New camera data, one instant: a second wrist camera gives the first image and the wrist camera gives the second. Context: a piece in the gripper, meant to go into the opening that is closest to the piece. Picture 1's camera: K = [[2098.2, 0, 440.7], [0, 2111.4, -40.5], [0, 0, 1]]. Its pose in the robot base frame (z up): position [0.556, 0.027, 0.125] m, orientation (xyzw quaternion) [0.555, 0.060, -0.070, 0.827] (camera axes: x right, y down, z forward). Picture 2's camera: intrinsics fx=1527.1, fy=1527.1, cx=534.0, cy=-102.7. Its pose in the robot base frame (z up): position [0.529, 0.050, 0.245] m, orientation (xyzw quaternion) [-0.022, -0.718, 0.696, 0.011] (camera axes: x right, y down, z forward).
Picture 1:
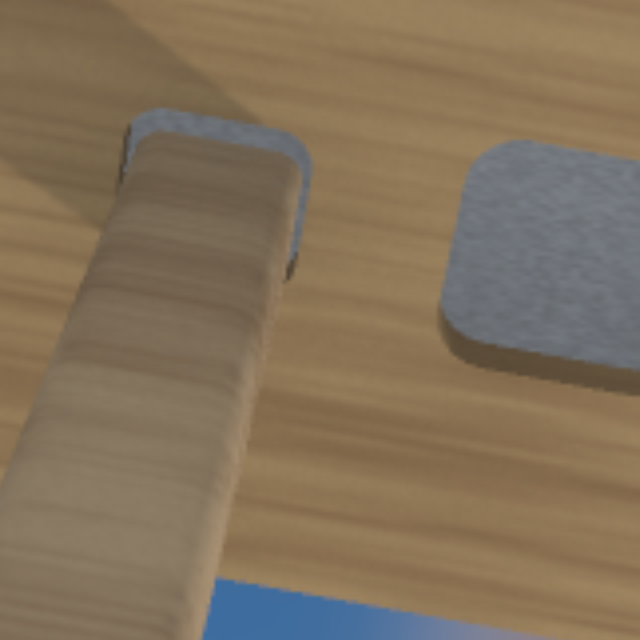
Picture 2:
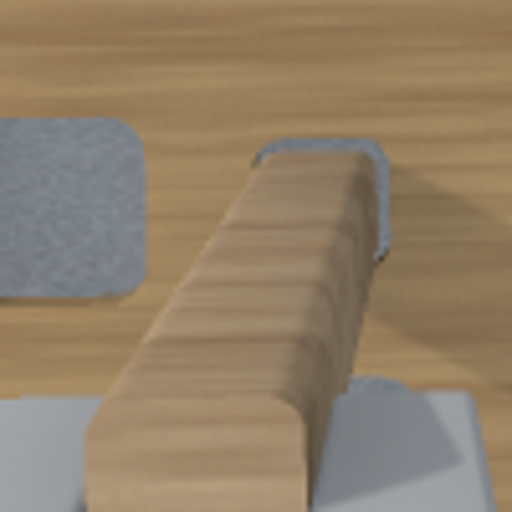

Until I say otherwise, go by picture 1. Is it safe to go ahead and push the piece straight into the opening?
Yes. It's lined up and straight, so slide it straight in.
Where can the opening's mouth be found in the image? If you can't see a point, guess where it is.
(210, 202)
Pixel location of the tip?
(210, 215)
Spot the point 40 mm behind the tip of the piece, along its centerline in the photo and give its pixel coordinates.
(107, 546)
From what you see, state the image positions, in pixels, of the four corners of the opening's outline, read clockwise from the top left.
(128, 101), (318, 136), (289, 300), (106, 267)
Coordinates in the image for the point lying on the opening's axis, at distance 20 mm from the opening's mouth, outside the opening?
(166, 343)
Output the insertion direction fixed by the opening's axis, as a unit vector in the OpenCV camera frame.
[0.05, -0.37, 0.93]
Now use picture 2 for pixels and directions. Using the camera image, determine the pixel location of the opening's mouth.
(322, 205)
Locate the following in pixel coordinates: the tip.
(317, 210)
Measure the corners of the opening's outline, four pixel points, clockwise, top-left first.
(252, 139), (388, 136), (391, 270), (255, 274)
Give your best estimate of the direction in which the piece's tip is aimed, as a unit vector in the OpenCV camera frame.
[-0.05, -0.03, 1.00]
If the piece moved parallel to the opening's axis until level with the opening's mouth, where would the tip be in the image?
(319, 206)
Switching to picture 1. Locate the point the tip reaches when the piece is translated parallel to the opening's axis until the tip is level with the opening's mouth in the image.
(214, 202)
